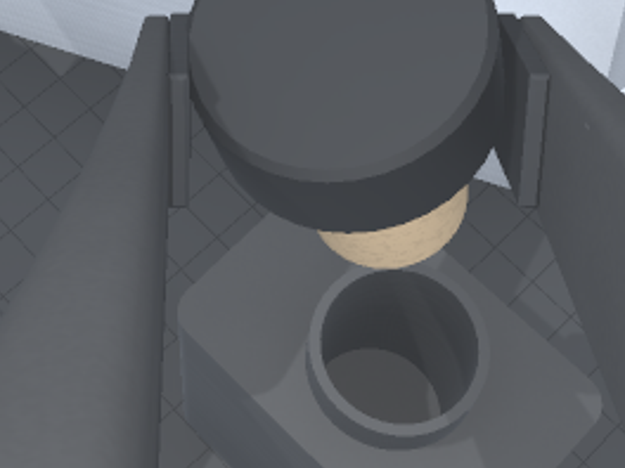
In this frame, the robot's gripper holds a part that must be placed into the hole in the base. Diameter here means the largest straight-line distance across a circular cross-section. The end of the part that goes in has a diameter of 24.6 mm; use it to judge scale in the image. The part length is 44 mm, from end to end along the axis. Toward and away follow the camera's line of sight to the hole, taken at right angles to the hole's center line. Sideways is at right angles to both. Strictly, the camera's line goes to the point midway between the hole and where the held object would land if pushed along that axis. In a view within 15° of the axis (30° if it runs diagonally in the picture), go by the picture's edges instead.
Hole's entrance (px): (399, 345)
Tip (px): (387, 193)
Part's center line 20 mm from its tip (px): (366, 128)
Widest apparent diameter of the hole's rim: 162 px
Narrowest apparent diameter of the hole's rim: 150 px
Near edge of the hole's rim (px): (376, 419)
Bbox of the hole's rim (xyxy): [320, 270, 478, 423]
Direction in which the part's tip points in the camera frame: [0.23, 0.49, 0.84]
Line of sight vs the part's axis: 24°
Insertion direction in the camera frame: [0.01, 0.49, 0.87]
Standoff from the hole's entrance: 4.6 cm
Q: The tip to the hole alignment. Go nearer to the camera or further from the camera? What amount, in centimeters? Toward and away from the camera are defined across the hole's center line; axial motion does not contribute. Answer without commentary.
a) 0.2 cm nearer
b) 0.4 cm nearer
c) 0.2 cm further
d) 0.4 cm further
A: b
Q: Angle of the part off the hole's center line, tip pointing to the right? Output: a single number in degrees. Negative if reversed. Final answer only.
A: 13
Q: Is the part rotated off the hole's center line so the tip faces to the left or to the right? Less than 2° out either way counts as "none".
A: Right
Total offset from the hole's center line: 0.9 cm
